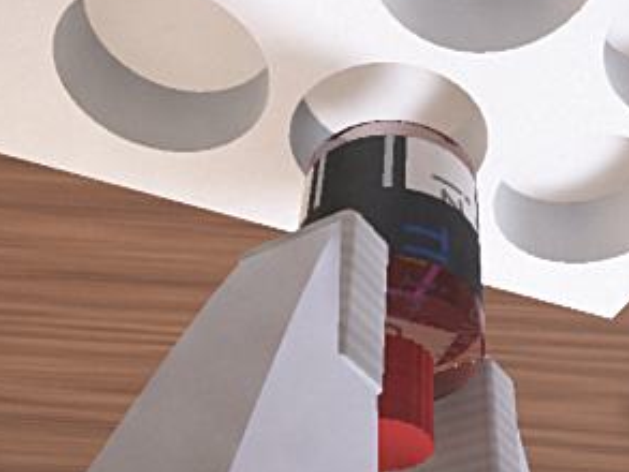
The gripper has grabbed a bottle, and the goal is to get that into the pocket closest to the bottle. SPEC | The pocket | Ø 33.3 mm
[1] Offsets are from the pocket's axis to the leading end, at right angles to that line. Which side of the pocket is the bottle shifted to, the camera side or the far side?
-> The far side, 1 mm.
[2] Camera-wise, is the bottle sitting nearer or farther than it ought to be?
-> farther
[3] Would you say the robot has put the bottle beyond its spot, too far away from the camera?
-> Yes
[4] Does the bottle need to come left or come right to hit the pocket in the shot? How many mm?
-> Left, 1 mm
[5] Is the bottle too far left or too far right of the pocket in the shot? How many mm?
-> Right, 1 mm
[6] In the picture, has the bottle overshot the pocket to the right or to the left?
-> It has overshot to the right.
